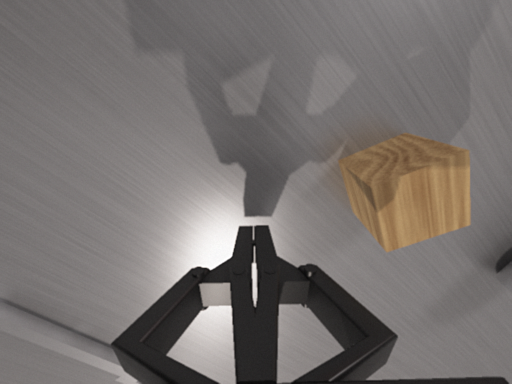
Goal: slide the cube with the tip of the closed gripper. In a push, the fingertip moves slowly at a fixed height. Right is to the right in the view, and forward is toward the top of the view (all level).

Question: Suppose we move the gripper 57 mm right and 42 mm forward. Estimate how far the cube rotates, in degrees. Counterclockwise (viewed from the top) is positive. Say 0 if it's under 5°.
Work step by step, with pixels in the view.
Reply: The push goes from (253, 234) to (379, 156).
In the view, it goes mostly right.
The center of mass is at (396, 188). Projected to the push's height, it's at (388, 183).
The push's line passes above the center of mass.
Pushing right, above the center of mass, turns it clockwise.
Answer: -47

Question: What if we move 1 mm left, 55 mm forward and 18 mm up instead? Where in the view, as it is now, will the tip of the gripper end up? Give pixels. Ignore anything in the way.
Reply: (249, 136)
